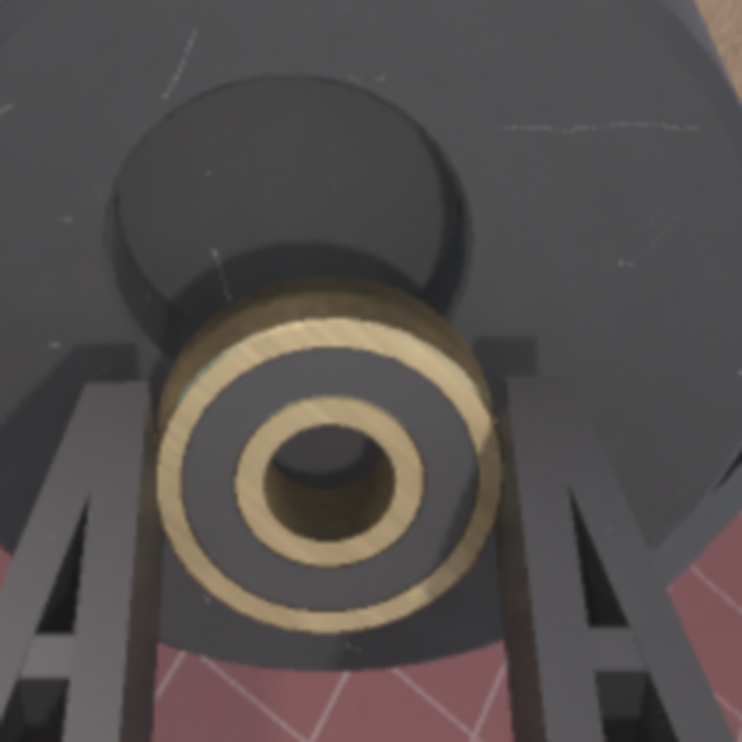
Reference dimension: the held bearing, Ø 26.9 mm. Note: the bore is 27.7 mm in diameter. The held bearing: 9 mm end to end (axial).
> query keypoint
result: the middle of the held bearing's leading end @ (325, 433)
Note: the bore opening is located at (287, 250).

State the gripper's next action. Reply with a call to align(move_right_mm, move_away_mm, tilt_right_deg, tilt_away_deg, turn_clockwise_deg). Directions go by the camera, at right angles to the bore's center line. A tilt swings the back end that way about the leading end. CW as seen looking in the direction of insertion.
align(-3.0, -14.5, -2, 7, 0)

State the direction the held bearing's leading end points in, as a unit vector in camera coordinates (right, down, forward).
[-0.02, -0.47, 0.88]

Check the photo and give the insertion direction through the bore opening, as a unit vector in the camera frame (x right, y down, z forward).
[0.01, -0.57, 0.82]

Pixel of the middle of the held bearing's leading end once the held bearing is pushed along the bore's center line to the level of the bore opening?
(324, 409)
